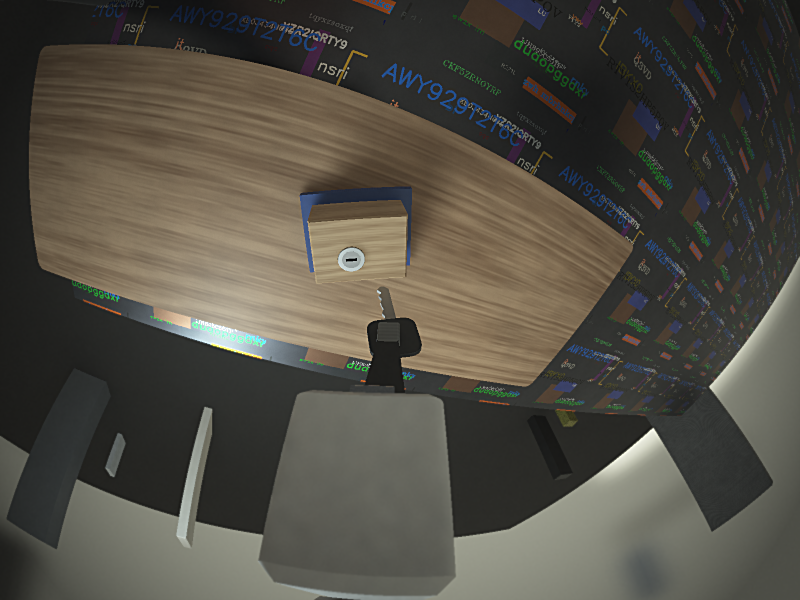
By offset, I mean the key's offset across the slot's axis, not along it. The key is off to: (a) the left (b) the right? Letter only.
b
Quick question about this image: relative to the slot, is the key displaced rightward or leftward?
It's displaced rightward.
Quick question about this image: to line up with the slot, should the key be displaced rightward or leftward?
It should be displaced leftward.
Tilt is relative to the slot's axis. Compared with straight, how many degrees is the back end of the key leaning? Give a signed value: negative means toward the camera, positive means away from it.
+3°
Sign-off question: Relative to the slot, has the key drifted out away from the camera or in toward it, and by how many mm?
Out away from the camera, 4.8 mm
